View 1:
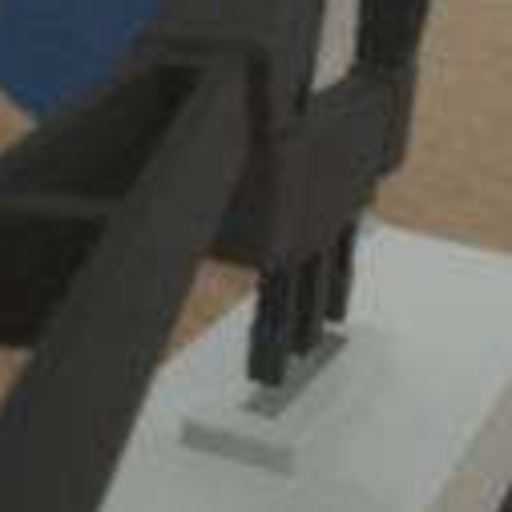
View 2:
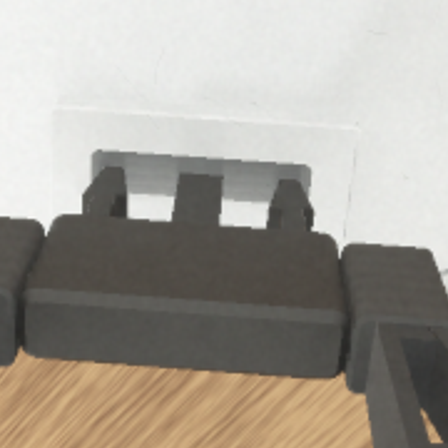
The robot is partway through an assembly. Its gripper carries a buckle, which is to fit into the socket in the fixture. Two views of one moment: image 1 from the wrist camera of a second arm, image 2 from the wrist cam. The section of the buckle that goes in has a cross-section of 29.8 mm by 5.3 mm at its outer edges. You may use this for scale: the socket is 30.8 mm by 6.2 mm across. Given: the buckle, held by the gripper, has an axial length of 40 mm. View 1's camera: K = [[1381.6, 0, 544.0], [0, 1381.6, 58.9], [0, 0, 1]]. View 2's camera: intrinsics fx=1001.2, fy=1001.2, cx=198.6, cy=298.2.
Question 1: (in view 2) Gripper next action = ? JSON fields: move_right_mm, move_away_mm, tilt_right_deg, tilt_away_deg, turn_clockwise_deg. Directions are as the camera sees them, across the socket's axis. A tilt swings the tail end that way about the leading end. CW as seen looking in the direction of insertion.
{"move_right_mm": -0.2, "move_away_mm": -0.4, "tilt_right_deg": 0, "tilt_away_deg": 0, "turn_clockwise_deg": 0}
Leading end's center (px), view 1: [298, 347]
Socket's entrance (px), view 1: [298, 370]
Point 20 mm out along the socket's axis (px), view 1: [313, 250]
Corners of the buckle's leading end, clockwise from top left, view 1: [244, 379], [317, 311], [347, 319], [277, 389]
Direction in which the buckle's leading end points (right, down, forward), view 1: [-0.16, 0.96, 0.24]
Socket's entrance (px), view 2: [200, 177]
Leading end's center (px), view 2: [200, 191]
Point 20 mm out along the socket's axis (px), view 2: [193, 238]
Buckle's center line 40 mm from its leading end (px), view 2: [182, 339]
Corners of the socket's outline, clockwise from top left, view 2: [90, 149], [313, 165], [308, 206], [90, 190]
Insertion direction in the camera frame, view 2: [0.05, -0.47, 0.88]
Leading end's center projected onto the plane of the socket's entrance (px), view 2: [201, 180]
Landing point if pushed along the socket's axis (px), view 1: [295, 370]
